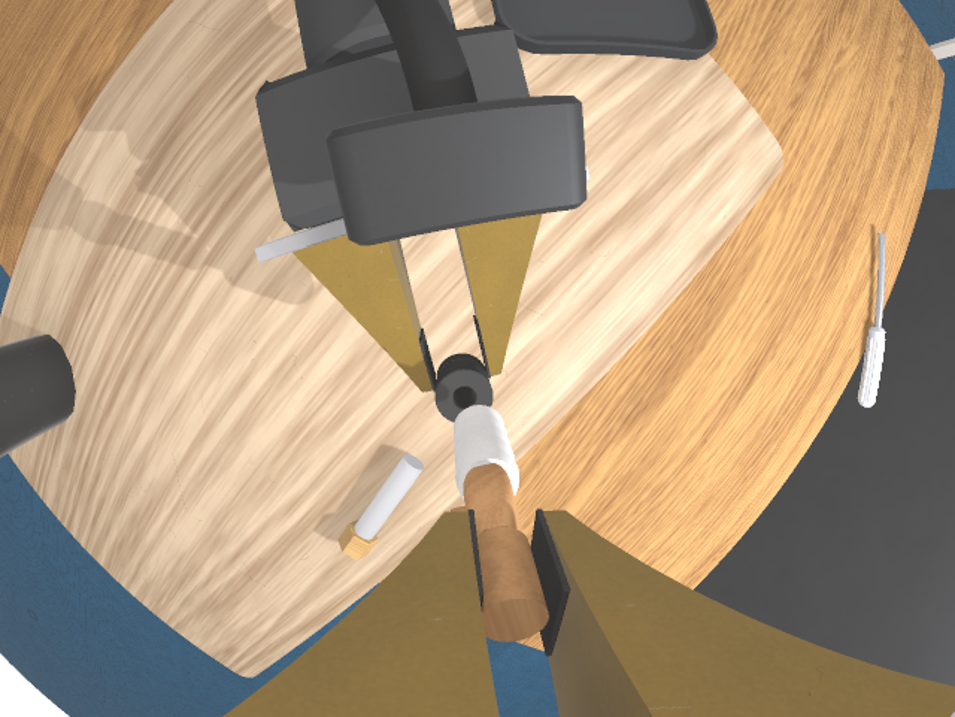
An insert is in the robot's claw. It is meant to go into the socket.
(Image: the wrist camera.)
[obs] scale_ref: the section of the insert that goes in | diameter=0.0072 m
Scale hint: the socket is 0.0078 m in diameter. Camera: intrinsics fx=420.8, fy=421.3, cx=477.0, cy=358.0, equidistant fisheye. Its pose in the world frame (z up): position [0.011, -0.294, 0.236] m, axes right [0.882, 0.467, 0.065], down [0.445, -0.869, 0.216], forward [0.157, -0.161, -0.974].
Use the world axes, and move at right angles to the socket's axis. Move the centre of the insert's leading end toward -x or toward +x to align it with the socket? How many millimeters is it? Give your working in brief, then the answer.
Move to the right ≈ -3.2 mm, along [0.81, 0.58, 0.00]
Move away from the viewer ≈ -2.7 mm, along [0.58, -0.81, -0.04]
x: -3.2 × 0.81 + -2.7 × 0.58 = -4.2 mm
So: 4.2 mm -x
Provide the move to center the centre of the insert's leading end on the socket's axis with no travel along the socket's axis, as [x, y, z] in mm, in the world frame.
[-4.1, 0.3, 0.1]
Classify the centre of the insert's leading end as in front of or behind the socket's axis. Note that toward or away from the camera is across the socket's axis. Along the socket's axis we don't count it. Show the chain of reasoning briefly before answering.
Tip at (476, 413), socket at (464, 397)
Gap along the axis ≈ 8.8 mm
Pushed straight in, it lands at (474, 403)
Its miss has a component of 7.3 px away from the viewer
Scale that way ≈ 2.71 px/mm
Offset = 7.3 / 2.71 = 2.7 mm
So: Behind
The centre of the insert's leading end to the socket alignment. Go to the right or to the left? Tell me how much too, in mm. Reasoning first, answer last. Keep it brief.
Tip at (476, 413), socket at (464, 397)
Gap along the axis ≈ 8.8 mm
Pushed straight in, it lands at (474, 403)
Its miss has a component of 9.2 px to the right
Scale that way ≈ 2.9 px/mm
Offset = 9.2 / 2.9 = 3.2 mm
So: 3.2 mm left
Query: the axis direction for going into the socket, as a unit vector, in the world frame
[-0.03, 0.03, -1.00]
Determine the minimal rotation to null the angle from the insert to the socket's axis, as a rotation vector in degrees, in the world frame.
[0, 0, 0]
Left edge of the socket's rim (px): (453, 399)
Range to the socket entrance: 14.5 cm
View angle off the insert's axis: 23 degrees
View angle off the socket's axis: 20 degrees
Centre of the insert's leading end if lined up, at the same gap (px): (465, 407)
